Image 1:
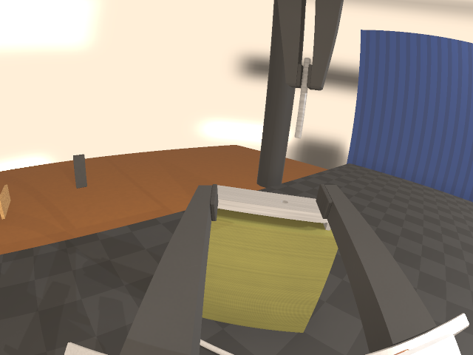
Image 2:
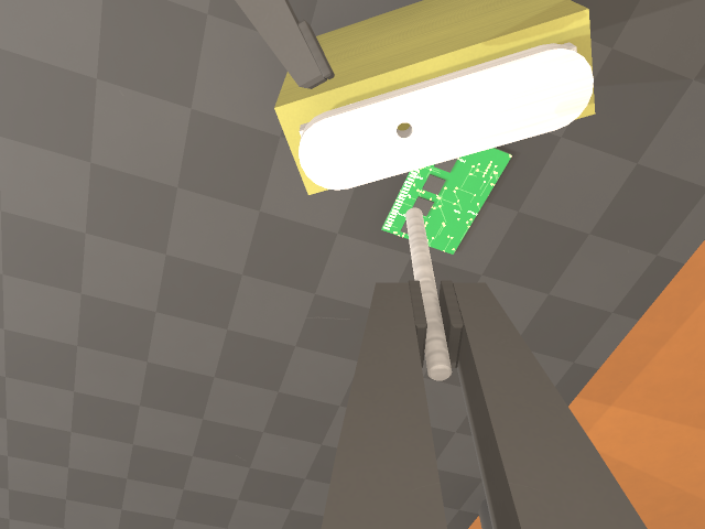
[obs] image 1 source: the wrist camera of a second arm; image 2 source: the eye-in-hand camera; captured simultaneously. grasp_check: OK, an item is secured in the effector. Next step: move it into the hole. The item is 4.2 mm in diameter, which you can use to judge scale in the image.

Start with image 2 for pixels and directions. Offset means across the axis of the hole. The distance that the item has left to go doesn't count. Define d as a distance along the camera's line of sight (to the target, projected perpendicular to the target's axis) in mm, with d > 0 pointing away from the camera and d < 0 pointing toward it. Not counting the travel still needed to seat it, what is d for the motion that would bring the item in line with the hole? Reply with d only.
-6.5
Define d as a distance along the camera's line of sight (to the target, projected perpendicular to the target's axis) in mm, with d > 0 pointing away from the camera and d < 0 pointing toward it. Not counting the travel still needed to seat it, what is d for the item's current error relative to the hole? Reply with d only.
6.5
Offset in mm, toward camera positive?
-6.5 mm
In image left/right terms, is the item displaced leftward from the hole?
Yes
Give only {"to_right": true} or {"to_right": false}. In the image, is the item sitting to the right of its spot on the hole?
{"to_right": false}
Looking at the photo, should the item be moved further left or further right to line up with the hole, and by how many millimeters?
Further right, 2.3 mm
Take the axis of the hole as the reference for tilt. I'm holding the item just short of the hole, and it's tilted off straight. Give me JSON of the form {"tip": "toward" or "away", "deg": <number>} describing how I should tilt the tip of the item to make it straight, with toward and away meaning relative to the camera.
{"tip": "away", "deg": 4}
